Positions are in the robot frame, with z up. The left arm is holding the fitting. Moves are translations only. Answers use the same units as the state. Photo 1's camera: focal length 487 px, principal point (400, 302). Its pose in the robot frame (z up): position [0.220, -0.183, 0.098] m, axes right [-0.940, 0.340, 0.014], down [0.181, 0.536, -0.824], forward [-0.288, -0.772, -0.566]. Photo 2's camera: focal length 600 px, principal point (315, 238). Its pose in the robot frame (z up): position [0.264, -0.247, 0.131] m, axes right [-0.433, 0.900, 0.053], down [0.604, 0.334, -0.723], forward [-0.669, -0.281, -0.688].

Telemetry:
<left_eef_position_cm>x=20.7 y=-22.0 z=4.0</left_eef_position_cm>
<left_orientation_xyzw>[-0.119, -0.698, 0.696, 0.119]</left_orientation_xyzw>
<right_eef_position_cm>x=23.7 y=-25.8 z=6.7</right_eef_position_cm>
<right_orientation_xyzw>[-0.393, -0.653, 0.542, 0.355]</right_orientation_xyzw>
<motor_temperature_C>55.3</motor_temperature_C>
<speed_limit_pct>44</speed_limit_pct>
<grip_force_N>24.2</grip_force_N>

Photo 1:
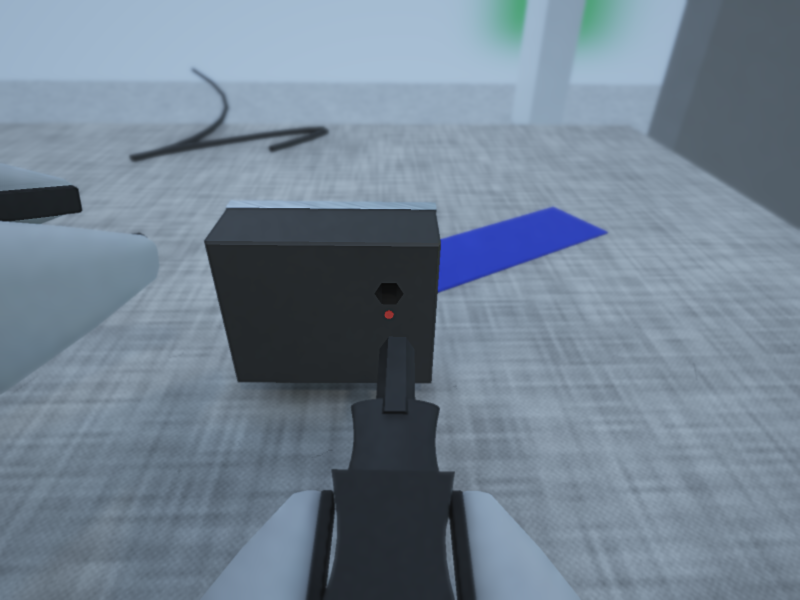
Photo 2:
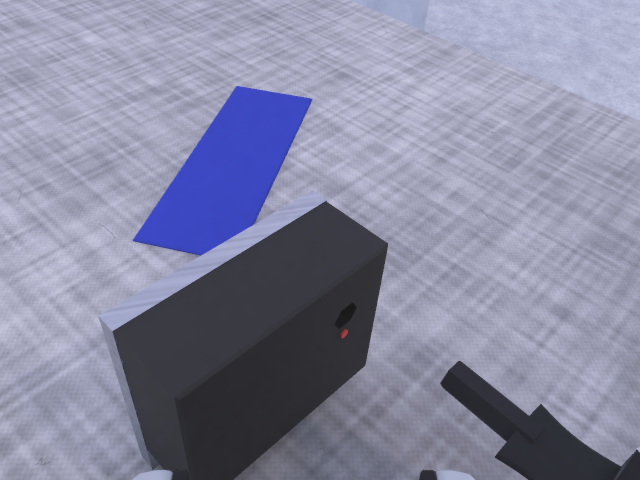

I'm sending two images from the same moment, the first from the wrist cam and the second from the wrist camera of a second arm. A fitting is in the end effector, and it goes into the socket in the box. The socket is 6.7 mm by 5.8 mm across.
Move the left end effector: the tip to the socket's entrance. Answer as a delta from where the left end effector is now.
x=-0.6 y=-2.3 z=-0.4

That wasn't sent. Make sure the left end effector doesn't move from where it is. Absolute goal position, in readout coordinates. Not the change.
x=20.7 y=-22.0 z=4.0
